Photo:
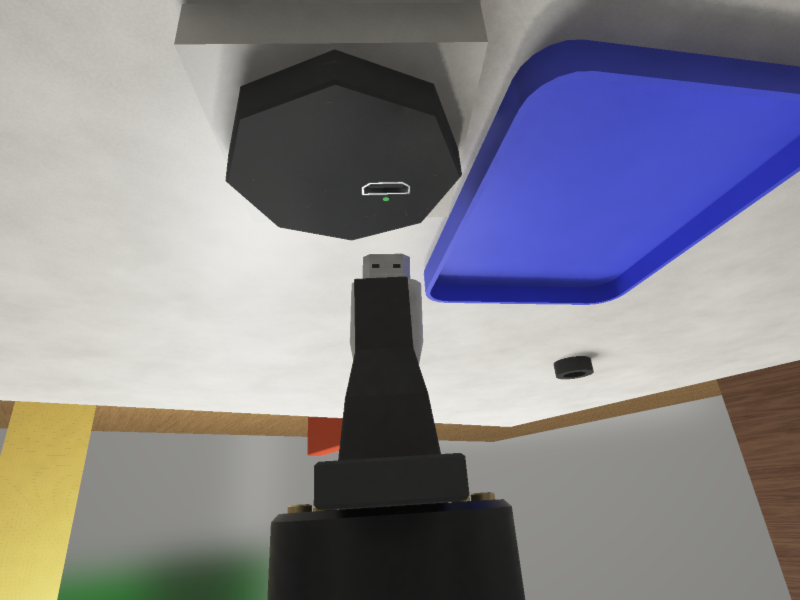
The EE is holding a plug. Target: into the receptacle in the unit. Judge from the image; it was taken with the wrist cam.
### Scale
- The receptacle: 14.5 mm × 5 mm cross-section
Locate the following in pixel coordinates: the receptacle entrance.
x=386, y=188

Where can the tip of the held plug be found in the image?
x=386, y=257

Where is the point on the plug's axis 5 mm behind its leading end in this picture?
x=386, y=271

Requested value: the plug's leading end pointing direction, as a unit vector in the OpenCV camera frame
[-0.01, -0.91, 0.41]

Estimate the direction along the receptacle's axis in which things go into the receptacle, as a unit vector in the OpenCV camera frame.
[-0.06, -0.91, 0.41]

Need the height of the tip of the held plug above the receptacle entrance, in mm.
25.7 mm

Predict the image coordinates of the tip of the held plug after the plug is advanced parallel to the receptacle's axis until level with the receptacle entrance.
x=382, y=187

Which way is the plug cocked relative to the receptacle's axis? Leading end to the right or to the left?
Right

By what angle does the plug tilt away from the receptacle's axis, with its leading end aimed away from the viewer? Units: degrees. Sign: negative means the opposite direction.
+0.1

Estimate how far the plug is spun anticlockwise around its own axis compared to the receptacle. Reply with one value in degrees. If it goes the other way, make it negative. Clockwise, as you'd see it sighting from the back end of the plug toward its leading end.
+1.2
